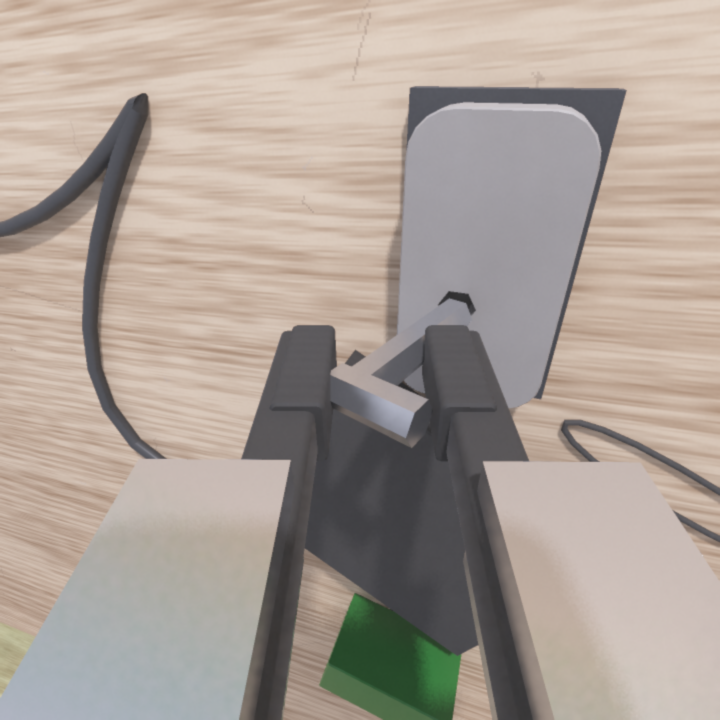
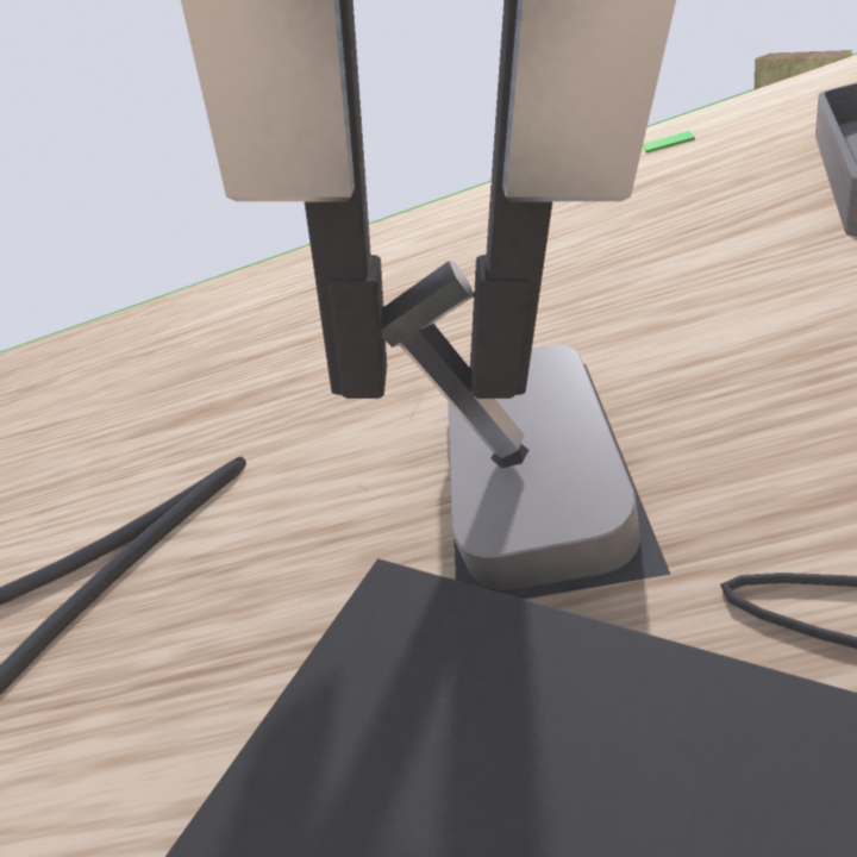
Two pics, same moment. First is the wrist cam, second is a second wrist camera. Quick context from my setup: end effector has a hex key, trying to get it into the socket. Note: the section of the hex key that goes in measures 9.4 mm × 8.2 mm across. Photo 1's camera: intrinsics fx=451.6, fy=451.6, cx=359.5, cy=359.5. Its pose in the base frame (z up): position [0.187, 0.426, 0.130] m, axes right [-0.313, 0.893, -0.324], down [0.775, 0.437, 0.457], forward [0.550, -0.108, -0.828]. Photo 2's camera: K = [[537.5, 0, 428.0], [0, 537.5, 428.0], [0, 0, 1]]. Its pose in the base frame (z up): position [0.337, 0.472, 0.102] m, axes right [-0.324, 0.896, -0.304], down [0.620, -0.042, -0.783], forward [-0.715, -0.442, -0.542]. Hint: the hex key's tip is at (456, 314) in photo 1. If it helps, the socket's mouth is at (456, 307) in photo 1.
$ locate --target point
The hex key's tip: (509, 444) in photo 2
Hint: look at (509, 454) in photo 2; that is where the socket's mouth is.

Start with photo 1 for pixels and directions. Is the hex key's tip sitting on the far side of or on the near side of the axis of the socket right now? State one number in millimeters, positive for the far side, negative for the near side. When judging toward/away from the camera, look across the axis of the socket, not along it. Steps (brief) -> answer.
Photo 1: tip at (456, 314), socket at (456, 307)
Photo 2: tip at (509, 444), socket at (509, 454)
Let g be the gap along the axis, d the offset away from photo 1's camera, and s the offset to the right in photo 1
s ≈ 0.7 mm
In photo 1 it looks 1.6 mm out along the axis: 0.45 g + 0.89 d - 0.01 s = 1.6
In photo 2 it looks 2.3 mm out along the axis: 0.74 g - 0.65 d - 0.19 s = 2.3
Solving: g = 3.4 mm, d = 0.1 mm
Final answer: 0.1

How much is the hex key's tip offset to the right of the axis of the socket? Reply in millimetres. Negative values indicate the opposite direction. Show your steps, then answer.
Tip at (456, 314), socket at (456, 307)
Gap along the axis ≈ 3.4 mm
Pushed straight in, it lands at (458, 308)
Its miss has a component of 2.5 px right
Scale that way ≈ 3.79 px/mm
Offset = 2.5 / 3.79 = 0.7 mm
Final answer: 0.7

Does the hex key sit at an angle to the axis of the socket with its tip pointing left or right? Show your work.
Tip at (456, 314)
30 mm back along its center line: (392, 363)
If it were straight, that would be at (434, 377)
The difference has a component of 45.0 px left
At about 4.71 px/mm, that's 45.0 / 4.71 = 9.6 mm
Its tail end leans asin(9.6 / 30) = 19° that way, so its tip points right
Final answer: Right
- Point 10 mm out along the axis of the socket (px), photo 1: (450, 324)
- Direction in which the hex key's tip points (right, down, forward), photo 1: [0.61, -0.43, 0.67]
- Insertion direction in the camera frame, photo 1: [0.32, -0.52, 0.79]
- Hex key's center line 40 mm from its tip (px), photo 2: (413, 330)
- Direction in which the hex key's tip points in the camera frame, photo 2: [0.60, 0.63, 0.50]
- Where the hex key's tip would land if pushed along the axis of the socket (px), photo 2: (512, 454)

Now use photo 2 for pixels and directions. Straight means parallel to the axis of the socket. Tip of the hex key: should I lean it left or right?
Left.

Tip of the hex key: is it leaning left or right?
Right.
